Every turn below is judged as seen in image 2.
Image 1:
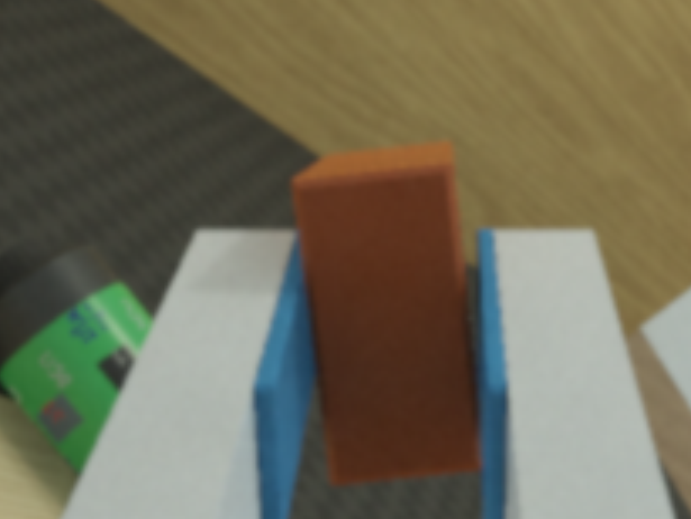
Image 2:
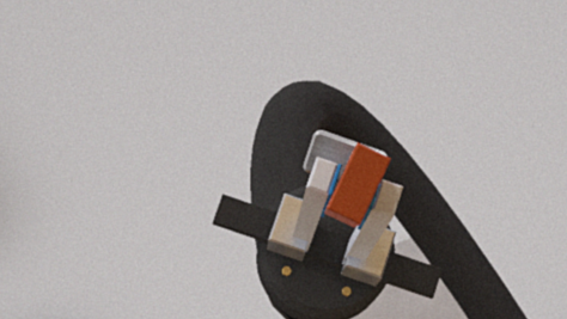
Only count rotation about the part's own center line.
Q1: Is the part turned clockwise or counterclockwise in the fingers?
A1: clockwise

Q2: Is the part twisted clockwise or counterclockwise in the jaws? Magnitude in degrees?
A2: clockwise, 6°
